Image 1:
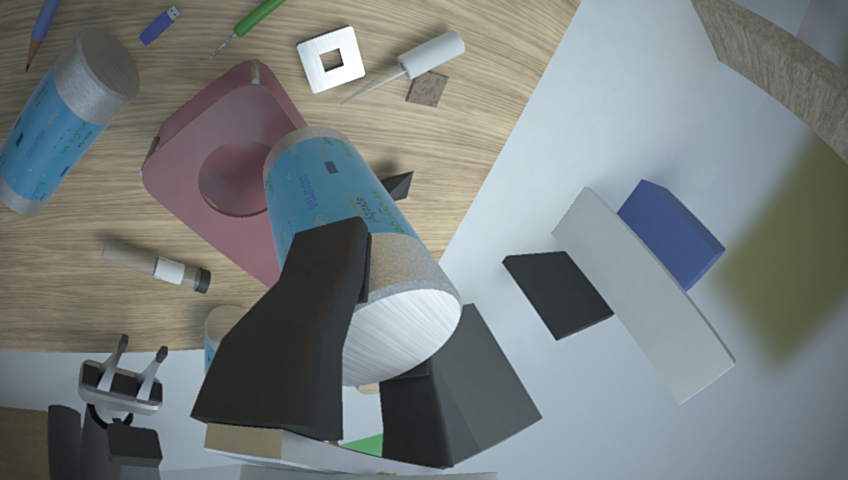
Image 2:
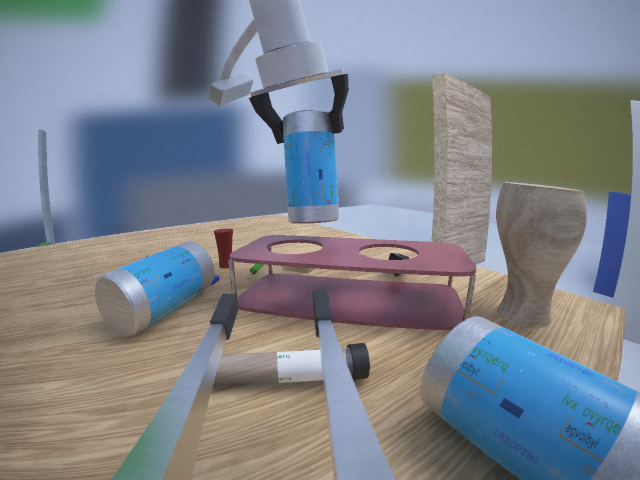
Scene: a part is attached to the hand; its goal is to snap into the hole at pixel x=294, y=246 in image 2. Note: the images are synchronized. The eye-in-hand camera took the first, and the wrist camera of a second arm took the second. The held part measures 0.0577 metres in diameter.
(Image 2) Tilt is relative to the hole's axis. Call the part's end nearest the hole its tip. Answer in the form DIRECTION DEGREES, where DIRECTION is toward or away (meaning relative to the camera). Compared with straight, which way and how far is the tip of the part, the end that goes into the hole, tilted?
toward 5

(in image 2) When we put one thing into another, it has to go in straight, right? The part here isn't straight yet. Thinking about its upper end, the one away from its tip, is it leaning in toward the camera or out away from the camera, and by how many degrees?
Out away from the camera, 5 degrees.

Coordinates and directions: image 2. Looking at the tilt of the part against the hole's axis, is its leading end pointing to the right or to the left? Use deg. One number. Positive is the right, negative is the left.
2

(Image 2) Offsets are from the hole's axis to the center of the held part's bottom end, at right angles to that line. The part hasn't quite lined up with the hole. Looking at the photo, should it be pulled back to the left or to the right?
It should be pulled back to the left.

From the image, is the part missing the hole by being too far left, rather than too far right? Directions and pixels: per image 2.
No

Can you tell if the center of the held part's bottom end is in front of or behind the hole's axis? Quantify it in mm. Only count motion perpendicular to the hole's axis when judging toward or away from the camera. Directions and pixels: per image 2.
39.2 mm behind

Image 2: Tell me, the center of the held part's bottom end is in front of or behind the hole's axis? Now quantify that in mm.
39.2 mm behind

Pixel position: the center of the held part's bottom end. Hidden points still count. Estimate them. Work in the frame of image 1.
[311, 170]

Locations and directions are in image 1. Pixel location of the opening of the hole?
[243, 181]

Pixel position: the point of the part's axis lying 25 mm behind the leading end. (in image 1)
[320, 192]

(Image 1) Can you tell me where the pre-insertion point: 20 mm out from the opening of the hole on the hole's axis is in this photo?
[243, 201]

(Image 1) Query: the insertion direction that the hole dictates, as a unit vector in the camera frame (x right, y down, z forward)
[-0.41, -0.69, 0.60]

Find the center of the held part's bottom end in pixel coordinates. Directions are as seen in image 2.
[313, 221]

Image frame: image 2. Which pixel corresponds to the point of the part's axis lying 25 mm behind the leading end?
[312, 199]

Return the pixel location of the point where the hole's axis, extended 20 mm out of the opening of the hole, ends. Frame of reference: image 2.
[294, 227]

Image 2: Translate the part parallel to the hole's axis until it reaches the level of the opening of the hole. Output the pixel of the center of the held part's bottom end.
[314, 237]

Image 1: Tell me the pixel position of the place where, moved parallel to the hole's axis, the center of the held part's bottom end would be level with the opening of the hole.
[306, 154]

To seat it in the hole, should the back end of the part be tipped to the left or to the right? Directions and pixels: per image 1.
left

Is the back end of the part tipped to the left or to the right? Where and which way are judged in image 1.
right

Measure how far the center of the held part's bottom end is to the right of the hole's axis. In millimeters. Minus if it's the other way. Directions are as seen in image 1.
43.0

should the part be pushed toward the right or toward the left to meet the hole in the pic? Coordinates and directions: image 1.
toward the left

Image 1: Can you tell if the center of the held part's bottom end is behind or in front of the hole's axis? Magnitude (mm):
12.3 mm in front
